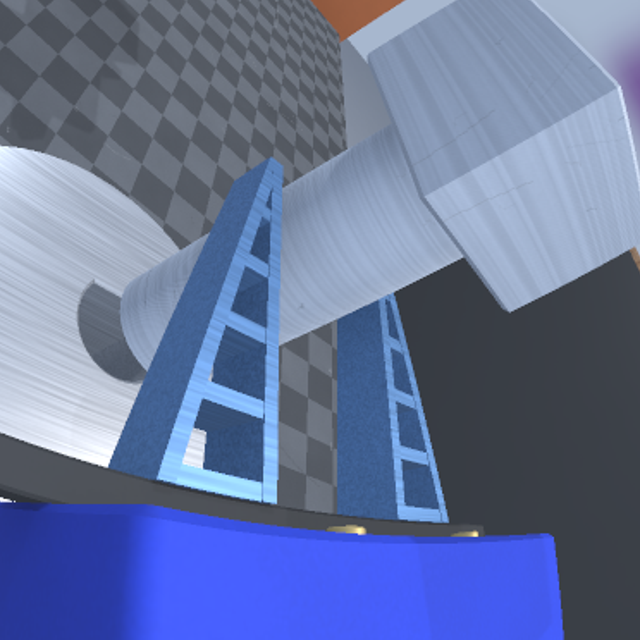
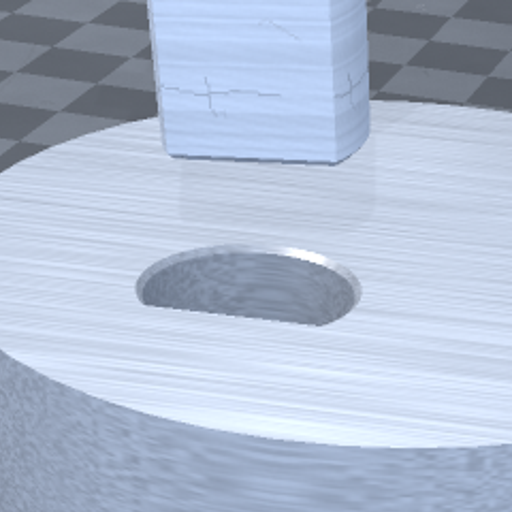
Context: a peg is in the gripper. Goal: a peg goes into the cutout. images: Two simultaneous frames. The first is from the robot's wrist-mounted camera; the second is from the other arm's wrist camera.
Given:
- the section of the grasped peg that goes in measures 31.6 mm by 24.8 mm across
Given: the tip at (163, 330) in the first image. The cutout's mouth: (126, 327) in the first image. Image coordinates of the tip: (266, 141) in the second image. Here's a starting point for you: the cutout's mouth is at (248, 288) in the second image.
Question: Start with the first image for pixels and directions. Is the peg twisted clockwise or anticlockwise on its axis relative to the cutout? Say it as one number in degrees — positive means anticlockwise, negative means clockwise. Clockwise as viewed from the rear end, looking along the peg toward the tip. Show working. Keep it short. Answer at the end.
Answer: Across its tip, its midline runs from (160, 367) to (165, 296)
Matched to the cutout, that would run from (160, 367) to (165, 296)
So it's rolled about 0°
Final answer: 0
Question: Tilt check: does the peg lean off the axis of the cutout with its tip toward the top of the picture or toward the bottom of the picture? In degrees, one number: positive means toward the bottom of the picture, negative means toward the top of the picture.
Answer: 1
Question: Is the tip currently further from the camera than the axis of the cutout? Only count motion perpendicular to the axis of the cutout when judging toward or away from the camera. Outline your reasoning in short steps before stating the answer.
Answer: The first image: tip at (163, 330), cutout at (126, 327)
The second image: tip at (266, 141), cutout at (248, 288)
Let g be the gap along the axis, d the offset away from the first image's camera, and s the offset downward in the first image
s ≈ 5.5 mm
In the first image it looks 8.4 mm out along the axis: 0.65 g + 0.76 d - 0.02 s = 8.4
In the second image it looks 21.5 mm out along the axis: 0.92 g - 0.2 d + 0.34 s = 21.5
Solving: g = 20.0 mm, d = -5.9 mm
Final answer: no
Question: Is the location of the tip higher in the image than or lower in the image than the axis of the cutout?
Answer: lower
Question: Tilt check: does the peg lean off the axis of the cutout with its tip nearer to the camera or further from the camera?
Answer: nearer
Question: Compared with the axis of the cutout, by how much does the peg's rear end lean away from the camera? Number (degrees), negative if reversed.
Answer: 5
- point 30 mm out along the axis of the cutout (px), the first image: (191, 292)
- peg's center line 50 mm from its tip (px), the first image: (317, 249)
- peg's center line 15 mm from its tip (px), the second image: (259, 41)
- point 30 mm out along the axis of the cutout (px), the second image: (249, 91)
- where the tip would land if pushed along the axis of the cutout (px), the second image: (265, 267)
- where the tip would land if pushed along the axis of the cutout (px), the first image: (120, 351)
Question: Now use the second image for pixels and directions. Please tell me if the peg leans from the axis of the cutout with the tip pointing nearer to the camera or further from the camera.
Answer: further
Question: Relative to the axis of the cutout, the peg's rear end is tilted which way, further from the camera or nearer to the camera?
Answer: nearer
